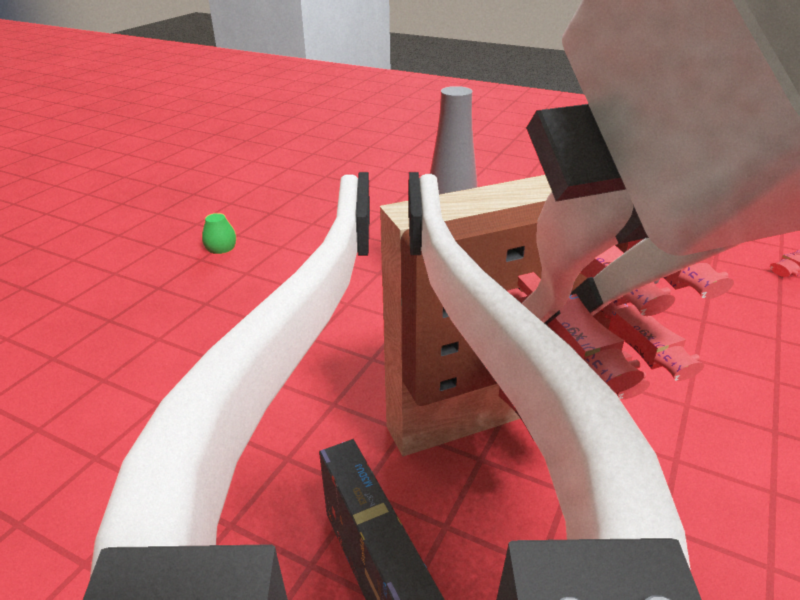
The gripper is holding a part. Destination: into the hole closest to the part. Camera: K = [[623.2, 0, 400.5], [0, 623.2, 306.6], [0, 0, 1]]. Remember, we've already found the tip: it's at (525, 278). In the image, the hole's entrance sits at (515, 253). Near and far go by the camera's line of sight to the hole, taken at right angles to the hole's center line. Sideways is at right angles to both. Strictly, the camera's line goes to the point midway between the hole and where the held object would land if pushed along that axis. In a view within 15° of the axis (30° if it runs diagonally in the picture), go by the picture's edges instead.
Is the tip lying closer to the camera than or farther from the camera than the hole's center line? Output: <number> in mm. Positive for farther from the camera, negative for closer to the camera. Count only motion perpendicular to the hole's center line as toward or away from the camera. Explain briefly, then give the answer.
Tip at (525, 278), hole at (515, 253)
Gap along the axis ≈ 9.1 mm
Pushed straight in, it lands at (513, 267)
Its miss has a component of 7.5 px farther from the camera
Scale that way ≈ 1.83 px/mm
Offset = 7.5 / 1.83 = 4.1 mm
So: 4.1

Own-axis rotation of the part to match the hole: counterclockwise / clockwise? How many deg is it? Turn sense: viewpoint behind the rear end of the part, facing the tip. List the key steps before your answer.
Across its tip, its midline runs from (517, 280) to (533, 276)
Matched to the hole, that would run from (517, 280) to (532, 277)
So it's rolled about 2° counterclockwise
So: Clockwise, 2°

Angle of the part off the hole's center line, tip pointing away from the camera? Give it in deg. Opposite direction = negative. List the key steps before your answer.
Tip at (525, 278)
50 mm back along its center line: (600, 358)
If it were straight, that would be at (607, 355)
The difference has a component of 3.0 px closer to the camera
At about 1.82 px/mm, that's 3.0 / 1.82 = 1.6 mm
Its rear end leans asin(1.6 / 50) = 2° that way, so its tip points farther from the camera
So: 2

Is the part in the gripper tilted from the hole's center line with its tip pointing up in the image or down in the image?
Up

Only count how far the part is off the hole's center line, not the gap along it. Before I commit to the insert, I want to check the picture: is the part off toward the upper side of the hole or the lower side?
It's off toward the lower side in the picture.

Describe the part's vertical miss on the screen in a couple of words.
Too far down

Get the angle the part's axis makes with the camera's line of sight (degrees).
44°
